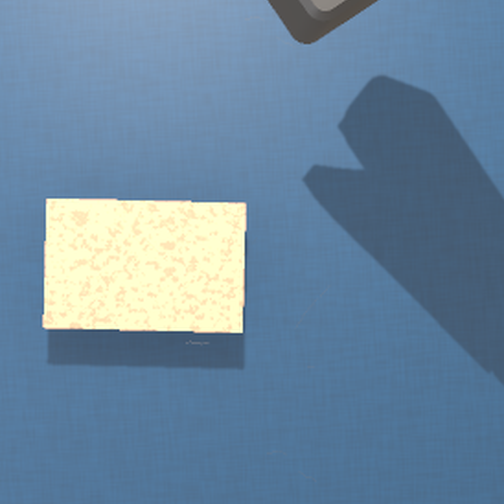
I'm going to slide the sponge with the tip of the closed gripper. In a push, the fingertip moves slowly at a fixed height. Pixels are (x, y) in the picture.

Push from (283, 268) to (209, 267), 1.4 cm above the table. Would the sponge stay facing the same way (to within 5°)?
Yes
